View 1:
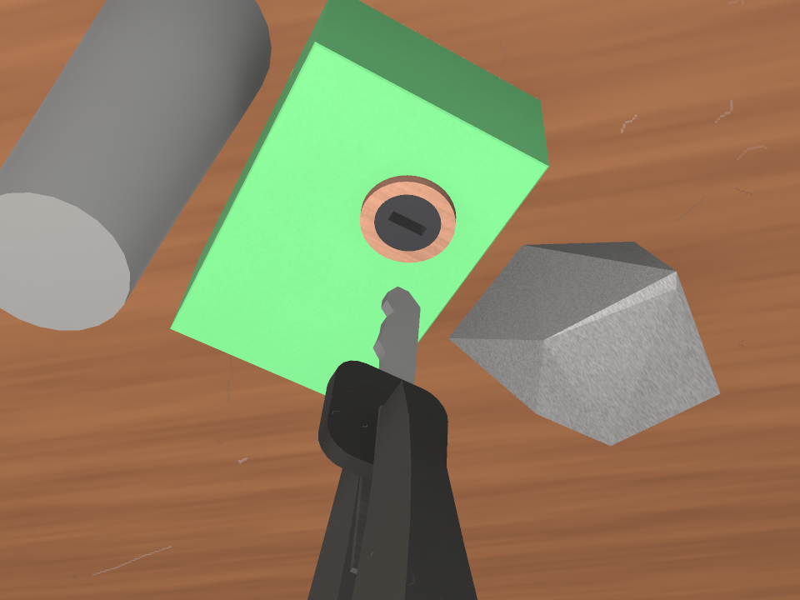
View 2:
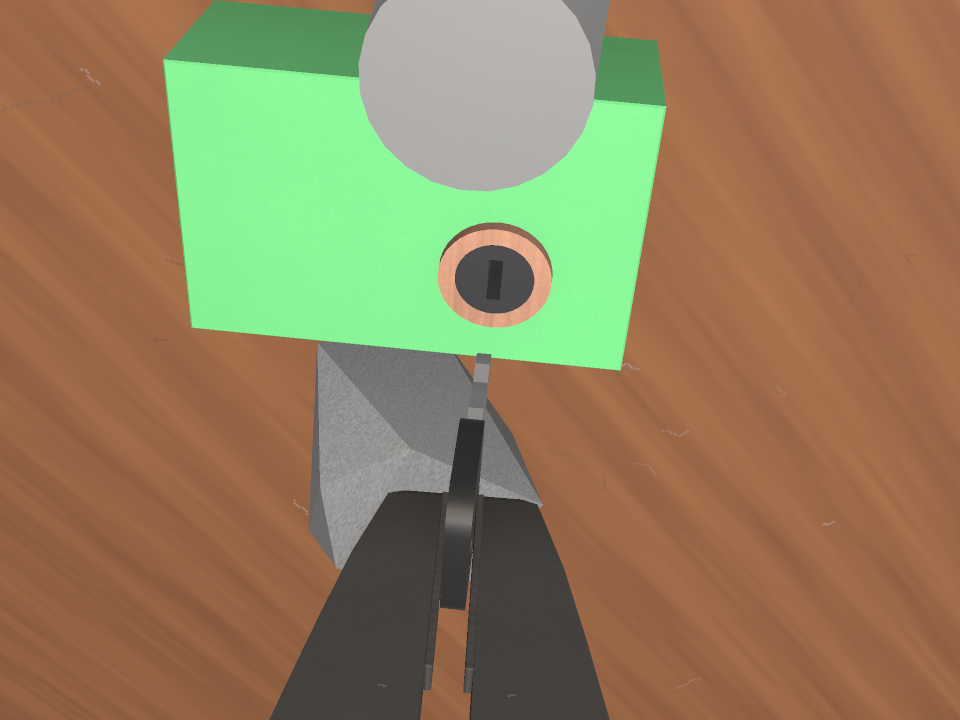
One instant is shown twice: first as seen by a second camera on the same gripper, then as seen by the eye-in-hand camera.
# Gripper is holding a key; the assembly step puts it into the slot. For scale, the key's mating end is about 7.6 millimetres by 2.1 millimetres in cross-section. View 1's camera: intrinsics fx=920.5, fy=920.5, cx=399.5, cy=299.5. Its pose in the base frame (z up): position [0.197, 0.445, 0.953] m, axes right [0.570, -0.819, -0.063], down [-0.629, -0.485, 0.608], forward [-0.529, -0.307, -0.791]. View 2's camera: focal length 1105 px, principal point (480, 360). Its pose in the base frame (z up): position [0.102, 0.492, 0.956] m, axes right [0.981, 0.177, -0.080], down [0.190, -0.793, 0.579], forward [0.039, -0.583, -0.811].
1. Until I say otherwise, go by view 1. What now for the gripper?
It's lined up and straight, so slide it straight in.
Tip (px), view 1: (400, 292)
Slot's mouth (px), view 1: (407, 223)
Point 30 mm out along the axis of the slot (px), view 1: (398, 315)
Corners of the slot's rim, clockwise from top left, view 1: (393, 210), (427, 227), (421, 235), (387, 219)
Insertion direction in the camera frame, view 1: [0.06, -0.61, 0.79]
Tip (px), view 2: (483, 359)
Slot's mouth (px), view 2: (494, 280)
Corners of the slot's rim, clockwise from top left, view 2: (489, 259), (503, 260), (499, 300), (486, 298)
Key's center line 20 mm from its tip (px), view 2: (472, 443)
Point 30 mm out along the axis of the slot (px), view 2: (480, 385)
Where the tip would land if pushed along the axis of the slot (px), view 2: (494, 280)
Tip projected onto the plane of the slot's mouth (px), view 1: (407, 223)
